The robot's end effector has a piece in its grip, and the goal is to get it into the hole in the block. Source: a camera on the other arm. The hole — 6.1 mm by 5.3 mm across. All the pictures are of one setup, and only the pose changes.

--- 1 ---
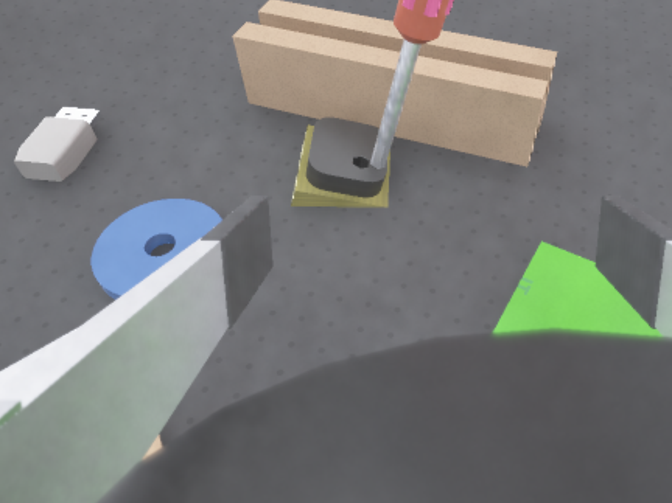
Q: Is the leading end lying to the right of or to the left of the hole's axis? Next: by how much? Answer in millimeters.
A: 5 mm right

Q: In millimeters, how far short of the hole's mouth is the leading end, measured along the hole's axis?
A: 0 mm

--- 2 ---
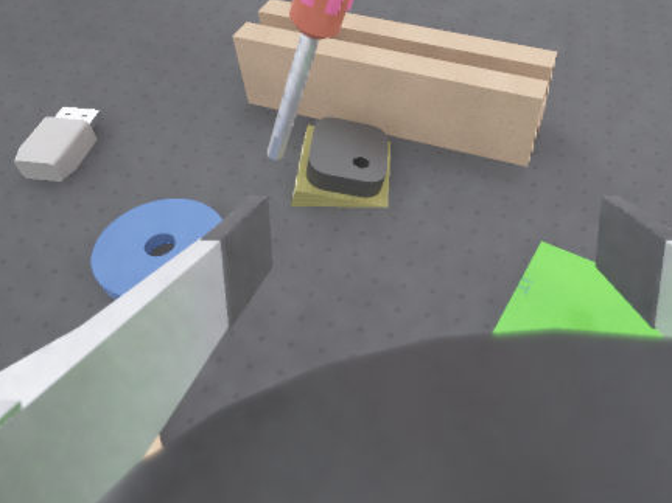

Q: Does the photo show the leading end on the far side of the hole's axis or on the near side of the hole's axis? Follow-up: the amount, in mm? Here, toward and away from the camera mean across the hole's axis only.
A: 6 mm to the near side

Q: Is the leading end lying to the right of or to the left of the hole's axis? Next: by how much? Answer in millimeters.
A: 28 mm left

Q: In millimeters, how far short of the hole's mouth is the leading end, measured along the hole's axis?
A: 0 mm
